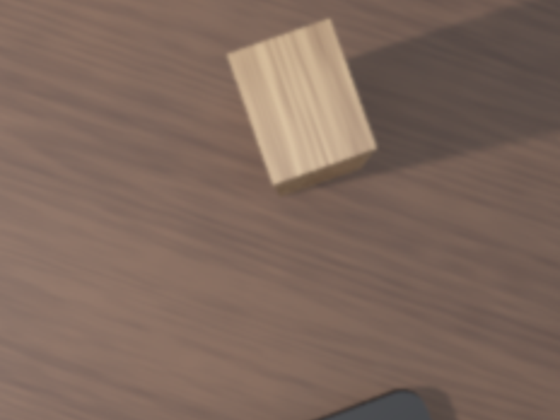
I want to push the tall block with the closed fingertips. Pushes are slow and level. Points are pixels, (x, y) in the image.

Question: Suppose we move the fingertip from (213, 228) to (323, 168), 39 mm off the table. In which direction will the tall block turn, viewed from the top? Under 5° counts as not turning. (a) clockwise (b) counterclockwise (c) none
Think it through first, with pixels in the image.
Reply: In the image, it goes mostly right.
The center of mass is at (301, 117).
The push's line passes below the center of mass.
Pushing right, below the center of mass, turns it counterclockwise.
Answer: b
